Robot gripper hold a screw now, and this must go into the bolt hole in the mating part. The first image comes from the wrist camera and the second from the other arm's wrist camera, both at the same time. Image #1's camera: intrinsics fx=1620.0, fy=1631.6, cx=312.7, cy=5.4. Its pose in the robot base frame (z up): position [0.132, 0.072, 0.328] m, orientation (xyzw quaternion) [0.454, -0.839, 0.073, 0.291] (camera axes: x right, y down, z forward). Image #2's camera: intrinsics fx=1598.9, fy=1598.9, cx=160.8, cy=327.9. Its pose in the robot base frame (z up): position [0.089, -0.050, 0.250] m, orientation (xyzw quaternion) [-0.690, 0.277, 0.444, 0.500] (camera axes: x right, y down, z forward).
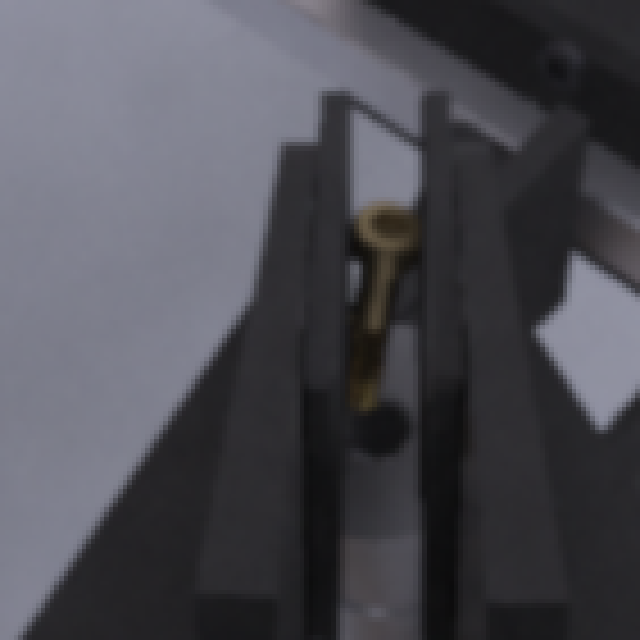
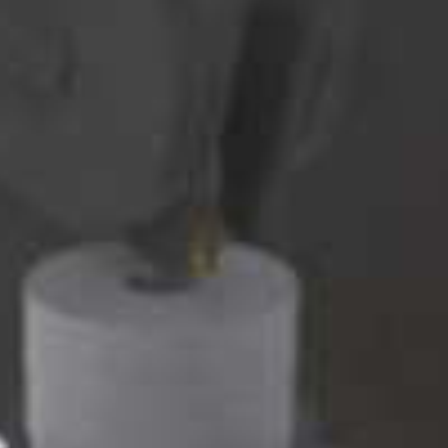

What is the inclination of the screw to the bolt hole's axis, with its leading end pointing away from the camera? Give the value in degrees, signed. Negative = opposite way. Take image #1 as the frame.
-7
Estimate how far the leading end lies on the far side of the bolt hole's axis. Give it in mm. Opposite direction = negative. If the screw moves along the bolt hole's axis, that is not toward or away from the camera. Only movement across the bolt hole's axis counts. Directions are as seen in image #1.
2.1
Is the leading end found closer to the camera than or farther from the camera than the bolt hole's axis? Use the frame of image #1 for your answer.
farther
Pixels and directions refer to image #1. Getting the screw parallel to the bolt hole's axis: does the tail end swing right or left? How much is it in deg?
13° left
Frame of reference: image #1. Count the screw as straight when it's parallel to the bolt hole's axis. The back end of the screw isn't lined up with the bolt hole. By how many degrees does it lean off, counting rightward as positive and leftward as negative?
+13°
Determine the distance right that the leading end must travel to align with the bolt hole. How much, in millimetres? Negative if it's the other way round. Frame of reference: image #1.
1.0
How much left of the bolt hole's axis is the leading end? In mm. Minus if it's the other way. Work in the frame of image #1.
1.0
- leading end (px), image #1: (357, 395)
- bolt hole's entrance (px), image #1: (377, 426)
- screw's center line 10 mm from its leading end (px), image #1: (375, 301)
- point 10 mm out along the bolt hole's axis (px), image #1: (365, 354)
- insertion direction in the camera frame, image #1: [0.11, 0.66, 0.74]
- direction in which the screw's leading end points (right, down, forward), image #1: [-0.10, 0.77, 0.63]
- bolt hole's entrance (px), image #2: (161, 280)
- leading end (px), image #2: (198, 265)
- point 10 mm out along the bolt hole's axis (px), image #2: (161, 117)
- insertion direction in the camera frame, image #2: [0.00, 0.93, 0.36]
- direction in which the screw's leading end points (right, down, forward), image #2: [0.05, 0.81, 0.58]
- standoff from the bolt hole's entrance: 1.1 mm
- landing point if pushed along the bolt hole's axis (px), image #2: (198, 283)
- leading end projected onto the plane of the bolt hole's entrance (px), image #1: (359, 402)
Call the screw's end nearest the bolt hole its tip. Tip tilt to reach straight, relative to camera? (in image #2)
15° toward the camera.
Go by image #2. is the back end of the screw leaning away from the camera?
no
